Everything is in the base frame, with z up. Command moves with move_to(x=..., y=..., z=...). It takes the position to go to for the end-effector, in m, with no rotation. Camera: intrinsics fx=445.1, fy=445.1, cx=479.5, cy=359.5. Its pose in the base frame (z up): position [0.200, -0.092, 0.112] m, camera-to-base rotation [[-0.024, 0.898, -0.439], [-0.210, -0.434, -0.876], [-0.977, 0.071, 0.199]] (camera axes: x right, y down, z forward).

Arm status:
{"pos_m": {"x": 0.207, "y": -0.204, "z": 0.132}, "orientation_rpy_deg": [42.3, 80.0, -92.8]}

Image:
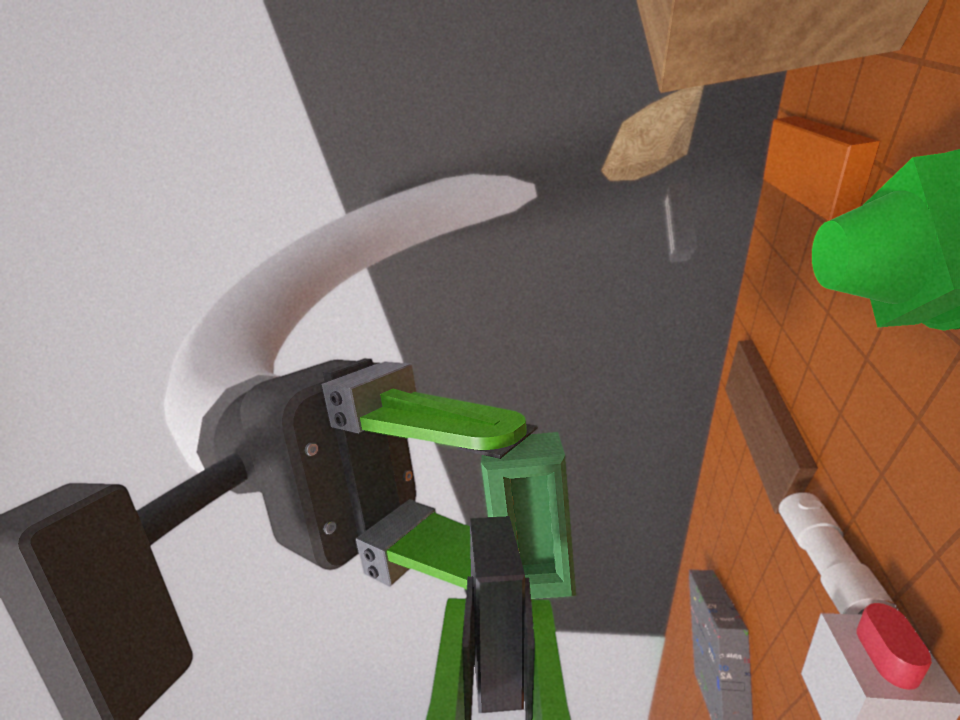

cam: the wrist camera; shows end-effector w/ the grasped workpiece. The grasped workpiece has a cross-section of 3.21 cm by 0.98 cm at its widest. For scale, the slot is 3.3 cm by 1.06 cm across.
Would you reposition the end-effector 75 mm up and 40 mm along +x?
move_to(x=0.247, y=-0.204, z=0.207)
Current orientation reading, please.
[42.3, 80.0, -92.8]
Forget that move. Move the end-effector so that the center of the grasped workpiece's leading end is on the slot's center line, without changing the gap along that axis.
move_to(x=0.207, y=-0.206, z=0.120)
